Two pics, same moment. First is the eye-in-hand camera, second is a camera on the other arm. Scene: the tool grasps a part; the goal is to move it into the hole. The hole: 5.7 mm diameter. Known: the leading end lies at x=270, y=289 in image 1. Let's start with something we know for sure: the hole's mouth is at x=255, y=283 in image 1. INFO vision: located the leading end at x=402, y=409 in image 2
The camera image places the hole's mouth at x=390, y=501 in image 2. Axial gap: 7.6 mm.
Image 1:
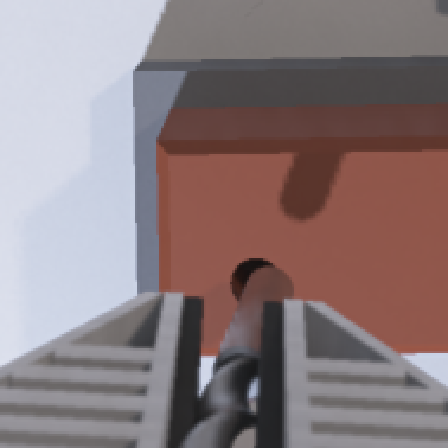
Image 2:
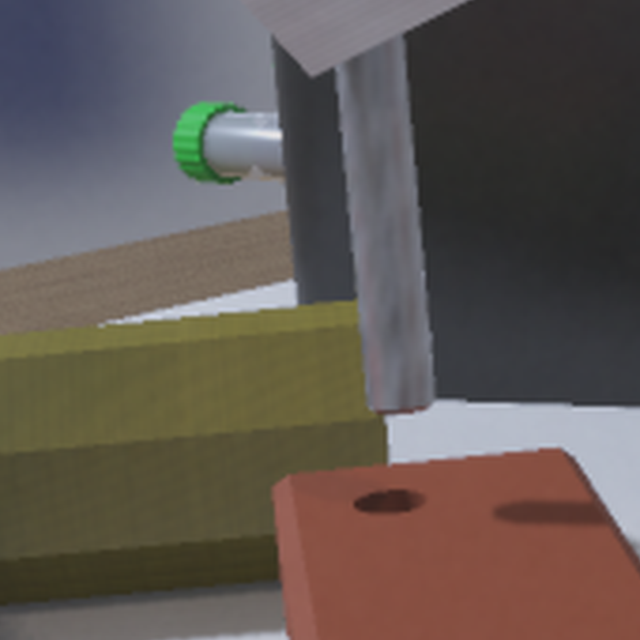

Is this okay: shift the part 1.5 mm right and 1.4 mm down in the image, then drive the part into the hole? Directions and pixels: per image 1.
Not yet. That move goes the wrong way. Tilt the part's rear end 6° right, pivoting on its leading end. Move the part 1.5 mm left and 1.4 mm down in the image. Then slide it straight in.
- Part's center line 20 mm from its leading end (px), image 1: x=250, y=347
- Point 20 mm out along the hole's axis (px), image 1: x=255, y=337
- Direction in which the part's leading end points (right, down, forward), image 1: [0.10, -0.03, 0.99]
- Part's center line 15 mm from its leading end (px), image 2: x=383, y=209
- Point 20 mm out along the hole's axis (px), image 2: x=368, y=245
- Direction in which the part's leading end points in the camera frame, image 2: [0.10, 0.99, 0.12]
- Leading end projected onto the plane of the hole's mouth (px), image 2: x=410, y=506
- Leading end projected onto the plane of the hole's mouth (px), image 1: x=269, y=271

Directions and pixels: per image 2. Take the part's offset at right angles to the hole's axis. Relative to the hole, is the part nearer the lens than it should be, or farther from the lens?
Nearer

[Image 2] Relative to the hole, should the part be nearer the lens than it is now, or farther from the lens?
Farther
